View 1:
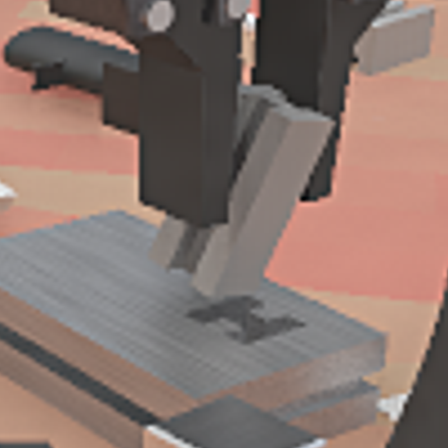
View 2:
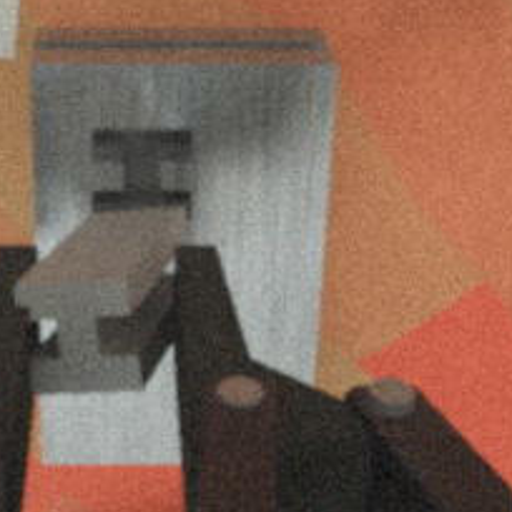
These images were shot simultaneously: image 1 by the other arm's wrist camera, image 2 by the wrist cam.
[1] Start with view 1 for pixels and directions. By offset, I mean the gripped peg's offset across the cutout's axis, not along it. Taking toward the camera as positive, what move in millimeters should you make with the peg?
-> 7 mm
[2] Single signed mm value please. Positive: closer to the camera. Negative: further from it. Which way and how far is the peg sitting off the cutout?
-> -7
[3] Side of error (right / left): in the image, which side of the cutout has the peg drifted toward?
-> Left
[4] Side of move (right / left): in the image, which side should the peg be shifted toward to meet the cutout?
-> Right
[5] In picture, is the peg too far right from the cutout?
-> No
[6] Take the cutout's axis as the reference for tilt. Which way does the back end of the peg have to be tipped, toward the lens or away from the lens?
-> Toward the lens
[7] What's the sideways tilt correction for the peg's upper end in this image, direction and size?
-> Left, 18°
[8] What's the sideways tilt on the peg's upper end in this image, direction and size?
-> Right, 18°
